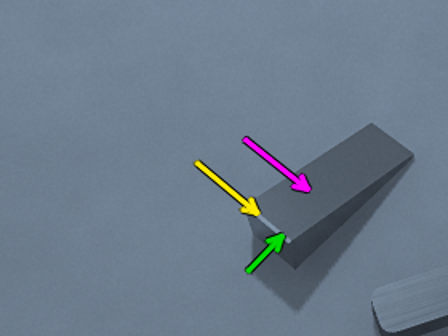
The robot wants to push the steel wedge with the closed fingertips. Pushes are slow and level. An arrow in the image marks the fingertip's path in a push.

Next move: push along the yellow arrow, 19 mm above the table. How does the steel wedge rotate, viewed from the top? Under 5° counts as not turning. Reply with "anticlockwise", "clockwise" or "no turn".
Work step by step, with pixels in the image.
The push goes from (197, 163) to (256, 212).
In the image, it goes mostly right.
The center of mass is at (317, 199). Projected to the push's height, it's at (315, 189).
The push's line passes below the center of mass.
Pushing right, below the center of mass, turns it counterclockwise.
Answer: anticlockwise
